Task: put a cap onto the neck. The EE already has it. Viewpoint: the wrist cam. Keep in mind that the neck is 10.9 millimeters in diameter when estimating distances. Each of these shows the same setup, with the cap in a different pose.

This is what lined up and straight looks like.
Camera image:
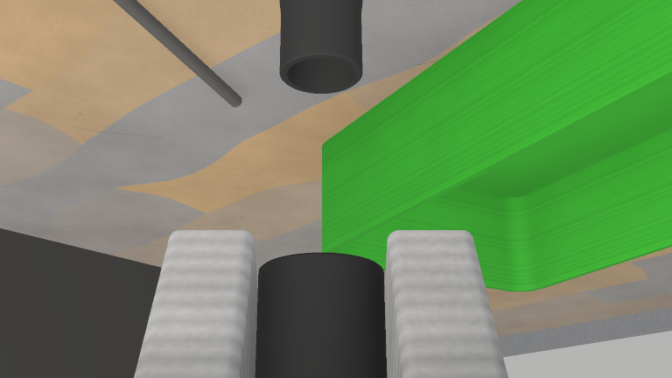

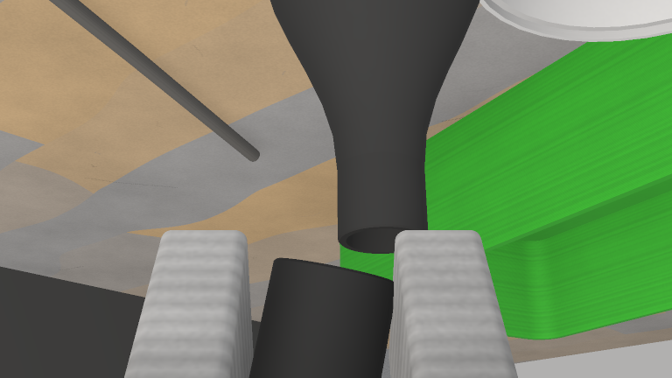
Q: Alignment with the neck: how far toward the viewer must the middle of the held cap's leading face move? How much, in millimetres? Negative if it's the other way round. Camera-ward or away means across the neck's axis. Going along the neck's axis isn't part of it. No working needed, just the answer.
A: -1.1
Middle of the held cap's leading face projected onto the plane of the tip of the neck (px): (335,238)

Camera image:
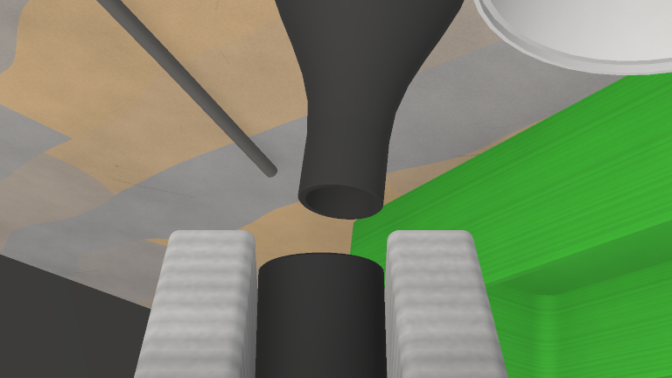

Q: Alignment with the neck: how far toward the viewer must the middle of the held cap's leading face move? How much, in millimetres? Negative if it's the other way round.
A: -2.7
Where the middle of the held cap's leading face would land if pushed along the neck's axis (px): (331,192)

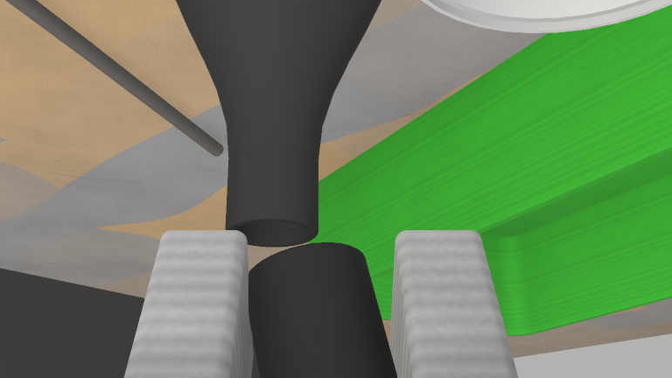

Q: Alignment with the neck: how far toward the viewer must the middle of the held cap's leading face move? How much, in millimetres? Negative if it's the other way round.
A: 3.1
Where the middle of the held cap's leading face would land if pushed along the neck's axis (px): (304,242)

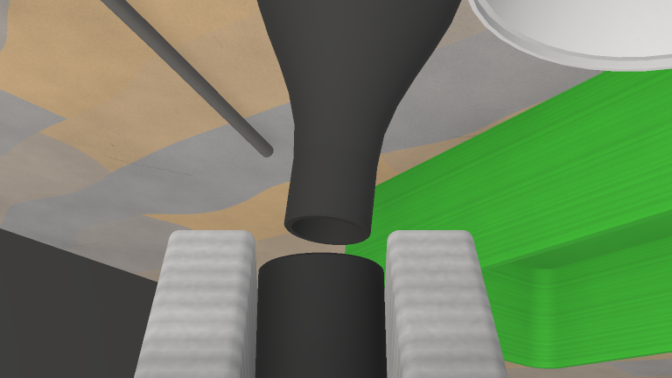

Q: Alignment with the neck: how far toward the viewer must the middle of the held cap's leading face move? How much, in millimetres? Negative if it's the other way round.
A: -3.3
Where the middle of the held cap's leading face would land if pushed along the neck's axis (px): (327,221)

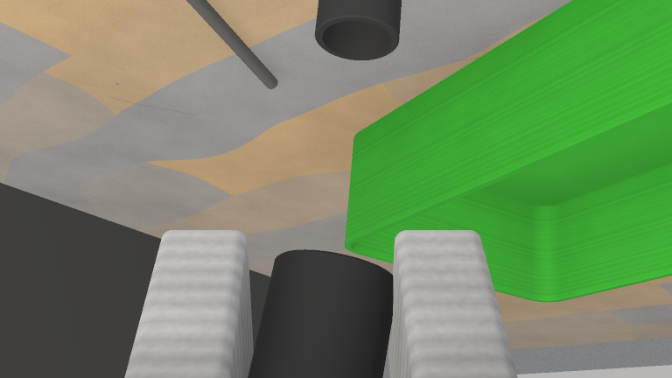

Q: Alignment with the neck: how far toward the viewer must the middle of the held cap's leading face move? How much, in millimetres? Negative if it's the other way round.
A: 3.6
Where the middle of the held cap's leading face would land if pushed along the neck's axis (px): (355,54)

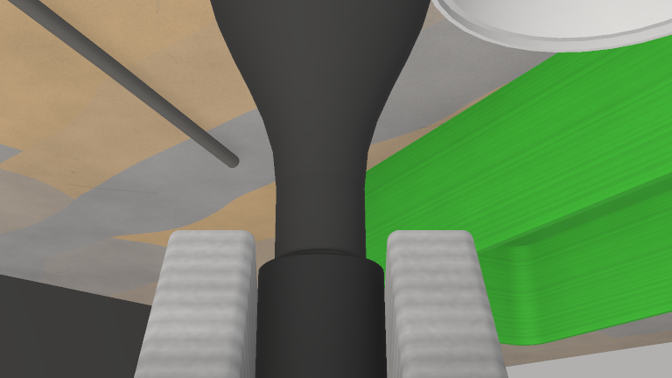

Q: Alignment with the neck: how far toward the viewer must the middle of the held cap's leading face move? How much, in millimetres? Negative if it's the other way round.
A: 0.0
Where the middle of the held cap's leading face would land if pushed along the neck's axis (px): (321,261)

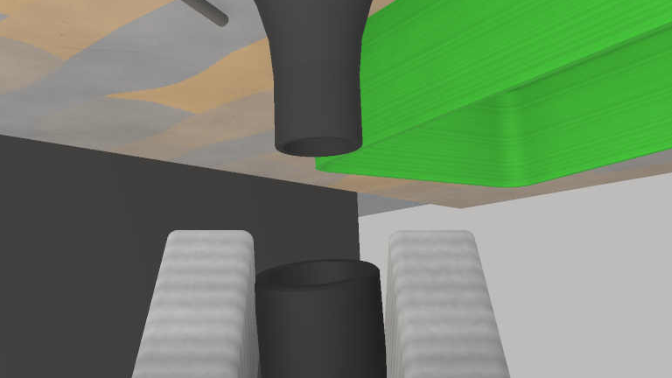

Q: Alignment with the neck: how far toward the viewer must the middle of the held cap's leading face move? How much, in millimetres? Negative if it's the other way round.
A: -2.8
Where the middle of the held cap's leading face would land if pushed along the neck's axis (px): (311,142)
